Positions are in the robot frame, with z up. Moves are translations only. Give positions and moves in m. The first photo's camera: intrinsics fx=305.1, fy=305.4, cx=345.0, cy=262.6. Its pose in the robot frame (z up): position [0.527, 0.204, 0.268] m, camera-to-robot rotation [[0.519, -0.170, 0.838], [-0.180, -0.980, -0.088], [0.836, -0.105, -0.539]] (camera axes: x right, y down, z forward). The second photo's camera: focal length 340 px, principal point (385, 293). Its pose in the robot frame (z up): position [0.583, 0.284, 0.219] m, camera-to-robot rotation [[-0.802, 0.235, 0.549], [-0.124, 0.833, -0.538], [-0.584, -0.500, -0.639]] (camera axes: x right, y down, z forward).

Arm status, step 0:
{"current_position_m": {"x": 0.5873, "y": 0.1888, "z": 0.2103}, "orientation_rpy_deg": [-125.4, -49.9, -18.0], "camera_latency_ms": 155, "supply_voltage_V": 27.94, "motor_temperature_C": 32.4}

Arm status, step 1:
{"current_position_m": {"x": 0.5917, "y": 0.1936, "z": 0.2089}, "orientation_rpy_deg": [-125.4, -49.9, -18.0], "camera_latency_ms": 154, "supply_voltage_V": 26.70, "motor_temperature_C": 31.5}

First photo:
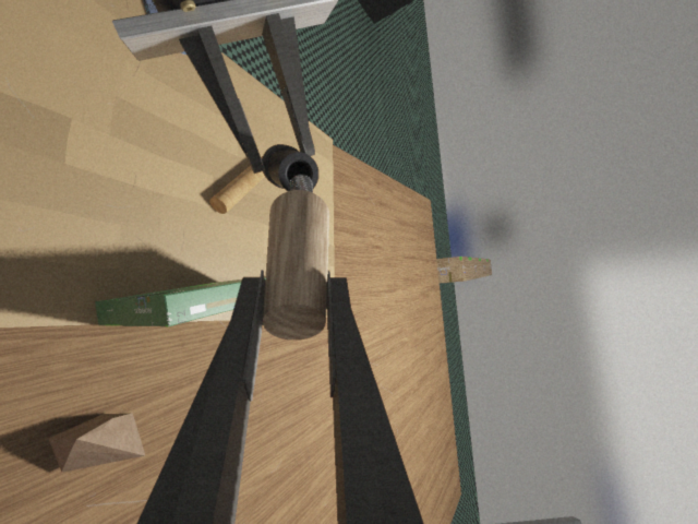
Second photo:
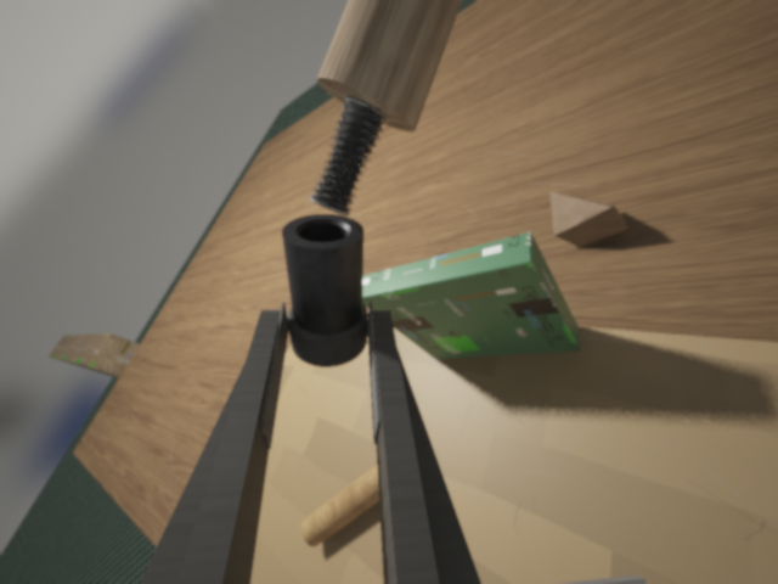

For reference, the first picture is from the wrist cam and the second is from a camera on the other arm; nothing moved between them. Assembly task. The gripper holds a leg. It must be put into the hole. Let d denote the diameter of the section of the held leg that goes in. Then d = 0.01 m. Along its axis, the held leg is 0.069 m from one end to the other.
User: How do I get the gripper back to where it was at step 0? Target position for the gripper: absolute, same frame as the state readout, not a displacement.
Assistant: {"x": 0.5873, "y": 0.1888, "z": 0.2103}

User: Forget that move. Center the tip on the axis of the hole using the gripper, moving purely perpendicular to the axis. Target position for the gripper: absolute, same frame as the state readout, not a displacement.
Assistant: {"x": 0.5913, "y": 0.1971, "z": 0.2103}
